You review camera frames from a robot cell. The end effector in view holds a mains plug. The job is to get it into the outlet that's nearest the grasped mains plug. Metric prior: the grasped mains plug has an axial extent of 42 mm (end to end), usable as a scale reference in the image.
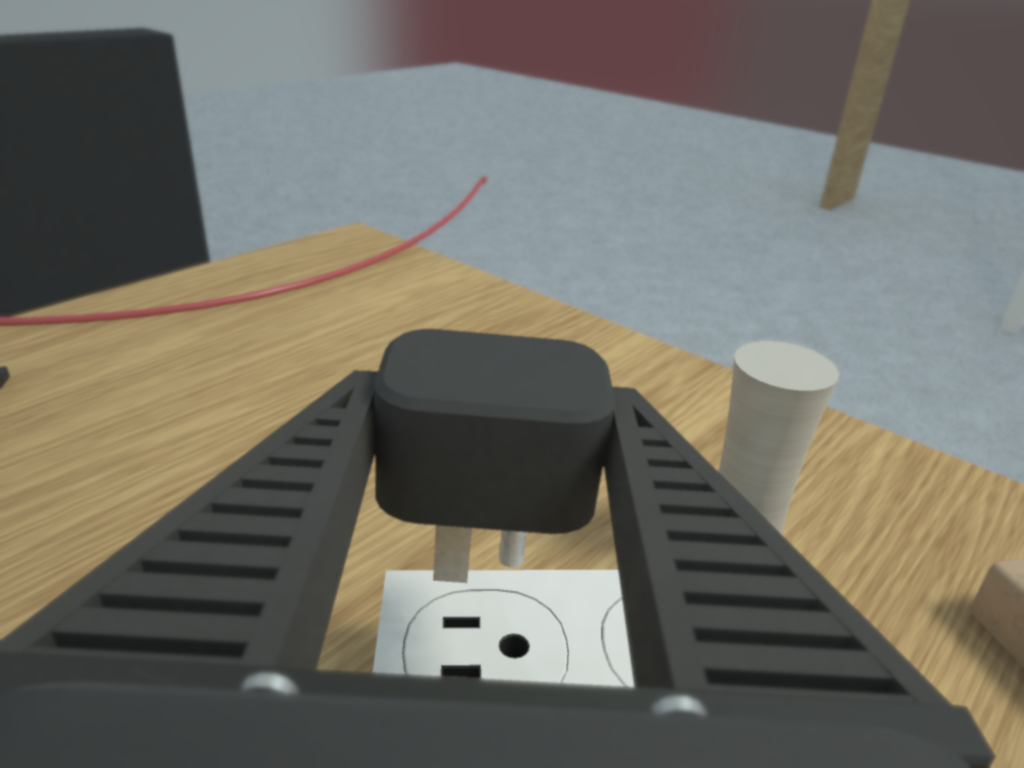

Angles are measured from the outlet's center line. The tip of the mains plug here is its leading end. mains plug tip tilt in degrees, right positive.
-2
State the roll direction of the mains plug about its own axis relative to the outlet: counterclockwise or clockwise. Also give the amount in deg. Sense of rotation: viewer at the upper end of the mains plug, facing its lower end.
Clockwise, 4°
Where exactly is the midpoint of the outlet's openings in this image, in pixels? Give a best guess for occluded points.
[486, 645]
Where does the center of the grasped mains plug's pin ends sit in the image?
[479, 558]
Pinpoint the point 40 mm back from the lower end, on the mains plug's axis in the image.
[496, 378]
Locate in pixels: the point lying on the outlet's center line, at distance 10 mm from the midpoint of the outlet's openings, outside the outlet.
[487, 611]
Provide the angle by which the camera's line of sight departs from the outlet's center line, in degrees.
40°
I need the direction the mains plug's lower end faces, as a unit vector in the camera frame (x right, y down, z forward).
[-0.09, 0.86, 0.51]
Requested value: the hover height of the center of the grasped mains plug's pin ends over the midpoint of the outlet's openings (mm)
24.6 mm
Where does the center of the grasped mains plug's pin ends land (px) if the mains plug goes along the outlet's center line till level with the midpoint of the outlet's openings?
[476, 646]
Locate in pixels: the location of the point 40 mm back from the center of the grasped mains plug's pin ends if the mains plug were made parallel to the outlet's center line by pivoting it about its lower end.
[485, 377]
